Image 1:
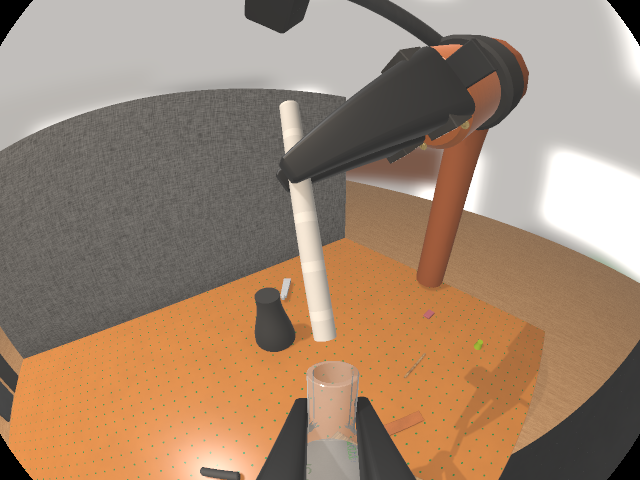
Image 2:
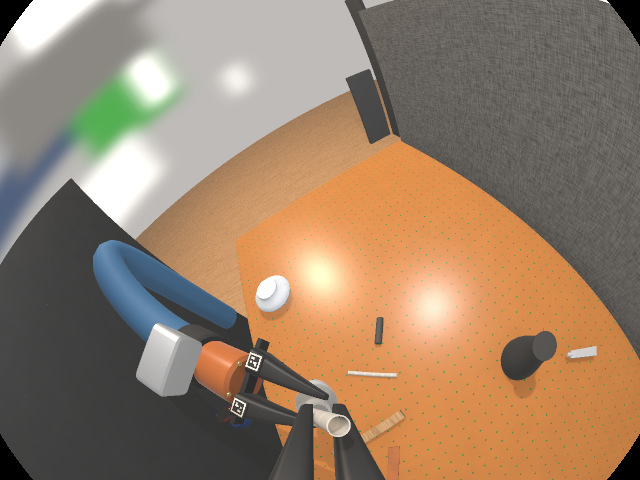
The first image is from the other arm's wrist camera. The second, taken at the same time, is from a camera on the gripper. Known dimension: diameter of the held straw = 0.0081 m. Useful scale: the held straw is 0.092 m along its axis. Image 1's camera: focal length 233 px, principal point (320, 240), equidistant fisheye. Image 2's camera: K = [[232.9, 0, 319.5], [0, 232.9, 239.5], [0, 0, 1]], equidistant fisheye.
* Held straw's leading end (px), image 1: (325, 337)
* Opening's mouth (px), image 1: (333, 372)
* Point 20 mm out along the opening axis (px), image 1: (333, 329)
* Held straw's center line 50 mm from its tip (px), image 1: (302, 199)
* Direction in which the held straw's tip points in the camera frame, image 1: [0.16, 0.98, -0.10]
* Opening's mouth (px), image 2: (318, 414)
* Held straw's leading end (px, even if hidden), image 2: (308, 412)
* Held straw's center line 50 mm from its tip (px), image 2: (319, 417)
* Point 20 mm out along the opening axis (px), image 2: (318, 419)
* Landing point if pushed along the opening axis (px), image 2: (308, 407)
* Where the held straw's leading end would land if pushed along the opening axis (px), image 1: (324, 383)
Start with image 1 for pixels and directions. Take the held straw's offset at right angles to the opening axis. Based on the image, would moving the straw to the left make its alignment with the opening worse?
Yes
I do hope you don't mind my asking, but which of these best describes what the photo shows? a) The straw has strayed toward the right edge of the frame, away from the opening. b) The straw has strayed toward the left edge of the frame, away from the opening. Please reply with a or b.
b
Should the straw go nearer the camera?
No
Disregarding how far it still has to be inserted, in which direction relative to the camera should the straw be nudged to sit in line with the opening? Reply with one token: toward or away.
away
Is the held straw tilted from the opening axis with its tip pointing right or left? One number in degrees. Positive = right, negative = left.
9.5
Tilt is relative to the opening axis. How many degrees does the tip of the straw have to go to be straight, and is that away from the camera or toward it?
4.3°, away from the camera
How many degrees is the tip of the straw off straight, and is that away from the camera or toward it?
4.3°, toward the camera
